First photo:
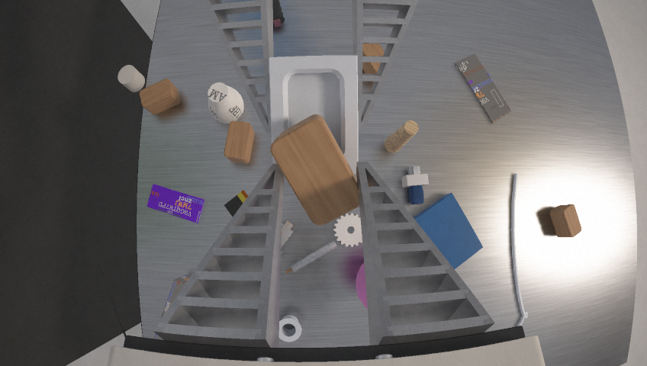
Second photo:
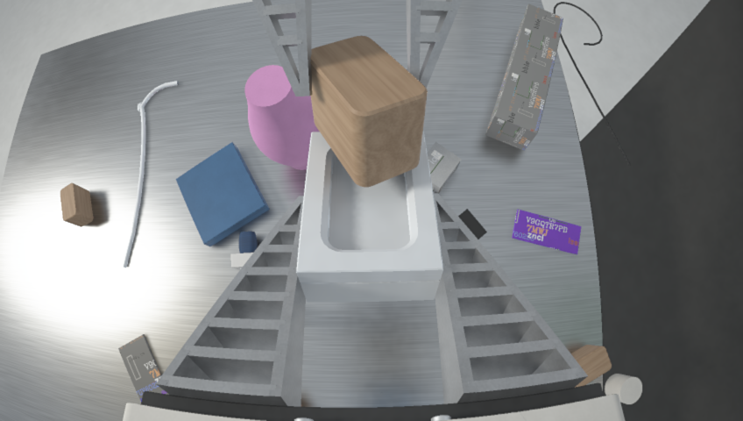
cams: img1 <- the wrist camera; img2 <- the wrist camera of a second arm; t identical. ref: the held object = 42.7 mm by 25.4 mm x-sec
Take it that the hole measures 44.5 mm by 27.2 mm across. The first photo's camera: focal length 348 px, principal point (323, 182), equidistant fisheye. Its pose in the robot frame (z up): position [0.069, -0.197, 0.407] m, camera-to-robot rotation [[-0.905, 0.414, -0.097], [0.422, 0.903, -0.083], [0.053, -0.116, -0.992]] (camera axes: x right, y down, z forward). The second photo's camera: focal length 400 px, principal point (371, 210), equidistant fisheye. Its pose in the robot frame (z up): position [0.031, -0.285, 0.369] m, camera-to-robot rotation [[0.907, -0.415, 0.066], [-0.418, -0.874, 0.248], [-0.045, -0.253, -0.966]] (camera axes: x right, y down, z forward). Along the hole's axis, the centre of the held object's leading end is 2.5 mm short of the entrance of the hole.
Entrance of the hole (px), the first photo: (314, 116)
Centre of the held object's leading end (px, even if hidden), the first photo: (317, 159)
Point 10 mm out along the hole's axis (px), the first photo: (314, 117)
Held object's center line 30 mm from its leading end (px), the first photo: (317, 173)
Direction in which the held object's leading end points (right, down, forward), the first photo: [-0.01, -0.26, 0.96]
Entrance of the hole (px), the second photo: (368, 190)
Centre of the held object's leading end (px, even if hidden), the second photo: (364, 141)
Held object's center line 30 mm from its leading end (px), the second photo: (362, 74)
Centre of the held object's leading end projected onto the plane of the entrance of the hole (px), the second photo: (364, 145)
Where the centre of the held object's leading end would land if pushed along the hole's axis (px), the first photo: (317, 158)
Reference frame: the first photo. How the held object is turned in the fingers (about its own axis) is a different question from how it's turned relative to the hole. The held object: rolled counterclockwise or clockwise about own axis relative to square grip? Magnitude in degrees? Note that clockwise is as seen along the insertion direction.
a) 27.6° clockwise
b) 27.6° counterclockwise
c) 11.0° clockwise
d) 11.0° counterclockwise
b
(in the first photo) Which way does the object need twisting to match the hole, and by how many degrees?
Clockwise, 27.6°
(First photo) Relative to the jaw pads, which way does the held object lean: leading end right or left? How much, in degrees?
0.0°
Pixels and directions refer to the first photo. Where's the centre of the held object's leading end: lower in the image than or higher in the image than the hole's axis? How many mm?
Lower, 21.9 mm
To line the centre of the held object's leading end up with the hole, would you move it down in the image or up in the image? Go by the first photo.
Up
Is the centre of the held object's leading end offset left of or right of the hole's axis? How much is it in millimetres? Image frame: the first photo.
Right, 1.8 mm
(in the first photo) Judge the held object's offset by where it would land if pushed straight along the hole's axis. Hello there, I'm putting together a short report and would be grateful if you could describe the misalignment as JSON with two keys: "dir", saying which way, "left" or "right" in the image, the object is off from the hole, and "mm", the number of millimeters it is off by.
{"dir": "right", "mm": 1.8}
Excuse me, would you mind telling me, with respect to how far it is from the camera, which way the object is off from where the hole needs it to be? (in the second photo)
Too far from the camera
